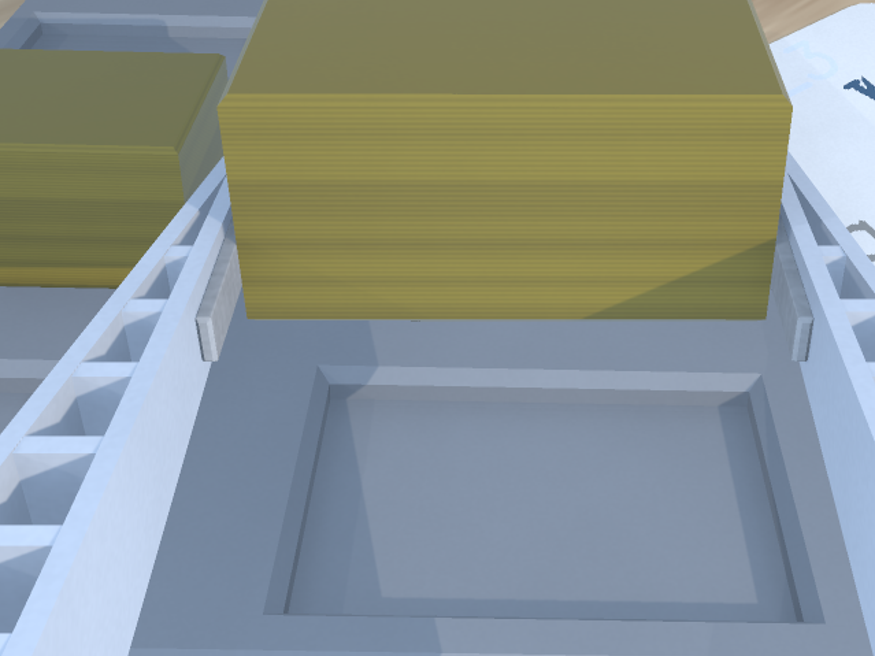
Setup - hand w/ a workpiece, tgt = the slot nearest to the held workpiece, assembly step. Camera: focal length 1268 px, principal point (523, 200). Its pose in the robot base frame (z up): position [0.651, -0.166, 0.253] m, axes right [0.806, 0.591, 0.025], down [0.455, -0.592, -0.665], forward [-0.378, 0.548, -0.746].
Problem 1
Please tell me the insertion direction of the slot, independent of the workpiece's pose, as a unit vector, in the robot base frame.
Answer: [0.17, -0.24, -0.95]
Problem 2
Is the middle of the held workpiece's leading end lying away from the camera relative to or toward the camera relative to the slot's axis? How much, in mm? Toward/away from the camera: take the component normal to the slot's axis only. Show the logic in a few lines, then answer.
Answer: Leading end at (508, 233), slot at (542, 479)
Gap along the axis ≈ 37.6 mm
Pushed straight in, it lands at (503, 459)
Its miss has a component of 18.6 px away from the camera
Scale that way ≈ 5.02 px/mm
Offset = 18.6 / 5.02 = 3.7 mm
So: away, 3.7 mm
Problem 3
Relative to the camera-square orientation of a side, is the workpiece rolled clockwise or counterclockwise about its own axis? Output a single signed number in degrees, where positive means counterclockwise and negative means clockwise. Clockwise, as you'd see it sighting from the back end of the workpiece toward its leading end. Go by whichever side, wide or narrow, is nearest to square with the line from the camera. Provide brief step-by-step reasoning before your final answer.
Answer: Across its leading end, its midline runs from (283, 232) to (732, 233)
Square to the camera, that would run from (283, 234) to (732, 231)
So it's rolled about 1° clockwise
So: -1
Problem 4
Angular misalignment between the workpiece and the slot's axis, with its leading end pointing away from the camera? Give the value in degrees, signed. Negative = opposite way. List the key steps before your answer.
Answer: Leading end at (508, 233)
20 mm back along its center line: (507, 89)
If it were straight, that would be at (511, 88)
The difference has a component of 1.3 px toward the camera
At about 3.78 px/mm, that's 1.3 / 3.78 = 0.3 mm
Its back end leans asin(0.3 / 20) = 1° that way, so its leading end points away from the camera
So: 1
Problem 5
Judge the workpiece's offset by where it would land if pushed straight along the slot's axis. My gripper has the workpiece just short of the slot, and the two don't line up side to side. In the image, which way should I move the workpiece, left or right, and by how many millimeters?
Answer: Right, 5.5 mm
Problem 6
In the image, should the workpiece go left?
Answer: No
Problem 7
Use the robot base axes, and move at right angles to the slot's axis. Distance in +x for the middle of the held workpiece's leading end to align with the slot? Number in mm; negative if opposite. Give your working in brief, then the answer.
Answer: Move right ≈ 5.5 mm, along [0.82, 0.57, 0.01]
Move away from the camera ≈ -3.7 mm, along [-0.54, 0.79, -0.30]
x: 5.5 × 0.82 + -3.7 × -0.54 = 6.5 mm
So: 6.5
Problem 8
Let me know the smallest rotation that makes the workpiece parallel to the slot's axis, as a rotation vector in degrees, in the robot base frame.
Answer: [-2, 1, 0]
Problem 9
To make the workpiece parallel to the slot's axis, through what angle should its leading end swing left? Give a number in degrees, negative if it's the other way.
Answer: 1
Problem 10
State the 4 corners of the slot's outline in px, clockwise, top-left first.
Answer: (328, 373), (750, 381), (806, 610), (281, 602)
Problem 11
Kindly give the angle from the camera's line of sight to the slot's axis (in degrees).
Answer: 47°
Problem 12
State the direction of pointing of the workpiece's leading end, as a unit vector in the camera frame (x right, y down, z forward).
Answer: [0.00, 0.85, 0.53]
